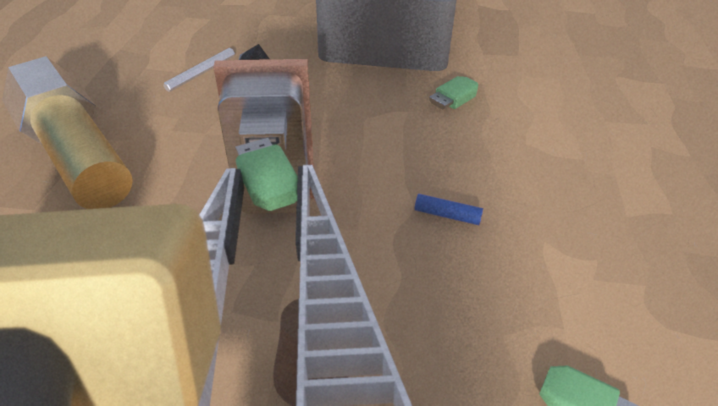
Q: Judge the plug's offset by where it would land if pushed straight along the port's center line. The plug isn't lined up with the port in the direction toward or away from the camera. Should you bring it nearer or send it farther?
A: Farther
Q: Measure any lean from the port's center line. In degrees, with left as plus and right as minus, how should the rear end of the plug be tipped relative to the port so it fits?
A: +21°
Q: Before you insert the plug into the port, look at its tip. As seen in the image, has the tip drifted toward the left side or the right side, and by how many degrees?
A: The left side, 21 degrees
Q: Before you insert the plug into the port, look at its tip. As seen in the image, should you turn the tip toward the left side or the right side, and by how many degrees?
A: The right side, 21 degrees
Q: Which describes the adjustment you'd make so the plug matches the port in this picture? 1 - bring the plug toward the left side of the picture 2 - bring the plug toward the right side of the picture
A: 2
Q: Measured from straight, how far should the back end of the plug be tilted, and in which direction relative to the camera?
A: 5°, away from the camera
